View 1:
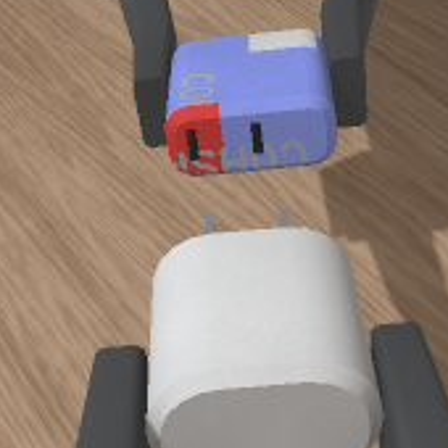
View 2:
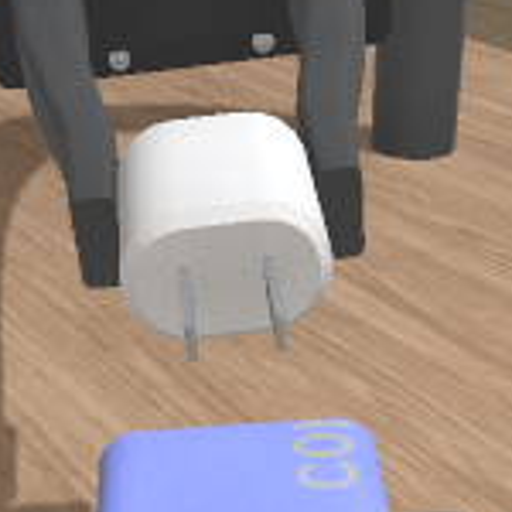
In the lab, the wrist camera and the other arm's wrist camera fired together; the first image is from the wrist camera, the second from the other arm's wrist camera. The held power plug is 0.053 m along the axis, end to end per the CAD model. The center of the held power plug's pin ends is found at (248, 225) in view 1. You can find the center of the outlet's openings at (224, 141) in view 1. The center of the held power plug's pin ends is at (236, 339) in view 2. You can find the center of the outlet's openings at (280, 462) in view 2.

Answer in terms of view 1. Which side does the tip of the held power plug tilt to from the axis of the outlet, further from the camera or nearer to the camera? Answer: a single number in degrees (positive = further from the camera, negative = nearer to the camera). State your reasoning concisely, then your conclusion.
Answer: If it were straight, the held power plug would be seen about 33° from end-on
It's seen about 32° from end-on
Its tail end leans 33 - 32 = 1° nearer to the camera, so its tip points further from the camera
Answer: 1
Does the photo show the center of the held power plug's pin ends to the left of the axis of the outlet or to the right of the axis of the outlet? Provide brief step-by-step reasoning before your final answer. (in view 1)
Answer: Tip at (248, 225), outlet at (224, 141)
Gap along the axis ≈ 30.2 mm
Pushed straight in, it lands at (246, 139)
Its miss has a component of 21.9 px to the right
Scale that way ≈ 5.11 px/mm
Offset = 21.9 / 5.11 = 4.3 mm
Answer: right
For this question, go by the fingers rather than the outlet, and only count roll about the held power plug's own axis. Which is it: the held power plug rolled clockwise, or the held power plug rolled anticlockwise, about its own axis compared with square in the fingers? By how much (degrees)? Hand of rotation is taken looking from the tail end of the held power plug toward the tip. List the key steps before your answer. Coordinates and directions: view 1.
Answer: Across its tip, its midline runs from (207, 228) to (288, 221)
Square in the fingers, that would run from (207, 228) to (288, 221)
So it's rolled about 0°
Answer: 0°
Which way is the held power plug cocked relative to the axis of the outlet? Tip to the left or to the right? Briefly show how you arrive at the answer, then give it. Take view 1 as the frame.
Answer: Tip at (248, 225)
50 mm back along its center line: (264, 421)
If it were straight, that would be at (251, 427)
The difference has a component of 13.2 px to the right
At about 7.33 px/mm, that's 13.2 / 7.33 = 1.8 mm
Its tail end leans asin(1.8 / 50) = 2° that way, so its tip points to the left
Answer: left
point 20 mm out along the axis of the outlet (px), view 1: (224, 196)
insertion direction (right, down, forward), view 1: [-0.02, -0.65, 0.76]
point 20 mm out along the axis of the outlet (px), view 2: (271, 375)
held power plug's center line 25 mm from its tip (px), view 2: (223, 253)
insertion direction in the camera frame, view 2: [0.04, 0.66, -0.75]
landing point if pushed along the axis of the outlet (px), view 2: (245, 464)
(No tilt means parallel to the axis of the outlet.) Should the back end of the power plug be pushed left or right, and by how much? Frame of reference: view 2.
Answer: Right, 2°
